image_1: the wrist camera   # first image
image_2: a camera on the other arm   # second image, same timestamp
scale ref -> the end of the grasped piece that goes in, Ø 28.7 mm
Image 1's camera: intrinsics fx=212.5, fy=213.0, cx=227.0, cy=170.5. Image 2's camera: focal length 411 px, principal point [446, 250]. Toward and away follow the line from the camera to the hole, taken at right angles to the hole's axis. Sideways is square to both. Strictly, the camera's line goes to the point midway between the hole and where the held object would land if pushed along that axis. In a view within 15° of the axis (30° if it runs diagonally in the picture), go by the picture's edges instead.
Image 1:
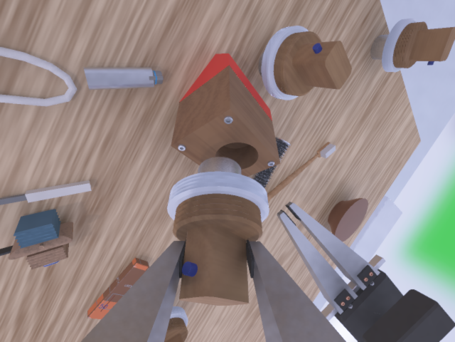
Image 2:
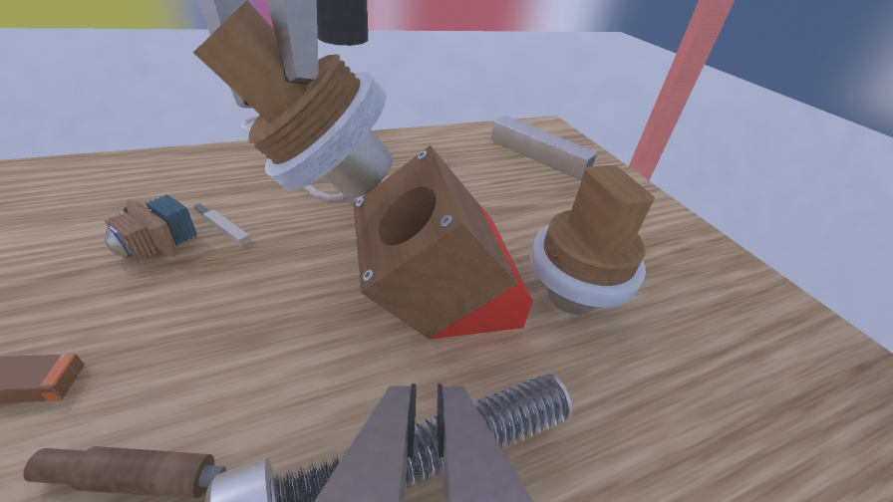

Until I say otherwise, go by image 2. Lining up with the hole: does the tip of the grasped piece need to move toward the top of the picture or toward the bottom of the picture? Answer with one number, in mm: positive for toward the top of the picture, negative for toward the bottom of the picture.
-1.3
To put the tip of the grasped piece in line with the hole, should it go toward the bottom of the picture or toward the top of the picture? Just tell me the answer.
down
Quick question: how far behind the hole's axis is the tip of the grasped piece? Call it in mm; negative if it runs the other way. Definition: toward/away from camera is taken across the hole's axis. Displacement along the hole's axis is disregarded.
+15.8
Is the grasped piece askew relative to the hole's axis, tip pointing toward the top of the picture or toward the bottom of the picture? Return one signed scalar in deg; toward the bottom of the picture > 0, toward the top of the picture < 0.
+1
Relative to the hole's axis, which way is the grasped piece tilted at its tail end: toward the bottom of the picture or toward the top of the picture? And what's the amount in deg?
1° up
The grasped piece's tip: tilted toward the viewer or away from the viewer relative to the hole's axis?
toward
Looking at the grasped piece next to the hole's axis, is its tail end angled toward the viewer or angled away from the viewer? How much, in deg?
2° away
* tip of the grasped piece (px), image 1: [219, 170]
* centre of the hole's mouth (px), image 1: [236, 157]
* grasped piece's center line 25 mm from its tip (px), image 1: [218, 203]
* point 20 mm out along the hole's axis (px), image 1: [237, 179]
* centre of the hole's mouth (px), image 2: [406, 215]
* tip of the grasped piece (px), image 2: [369, 175]
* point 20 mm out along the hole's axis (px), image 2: [377, 187]
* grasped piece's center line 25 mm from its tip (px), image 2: [329, 134]
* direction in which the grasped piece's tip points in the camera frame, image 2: [0.55, 0.57, 0.61]
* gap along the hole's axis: 19.0 mm
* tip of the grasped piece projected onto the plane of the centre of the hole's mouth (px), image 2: [395, 200]
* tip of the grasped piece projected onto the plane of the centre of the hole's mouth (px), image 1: [220, 148]
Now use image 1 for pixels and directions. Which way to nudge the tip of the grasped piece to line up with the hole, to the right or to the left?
right
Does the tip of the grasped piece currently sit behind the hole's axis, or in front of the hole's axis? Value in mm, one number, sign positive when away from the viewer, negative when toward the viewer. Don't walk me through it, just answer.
-10.2
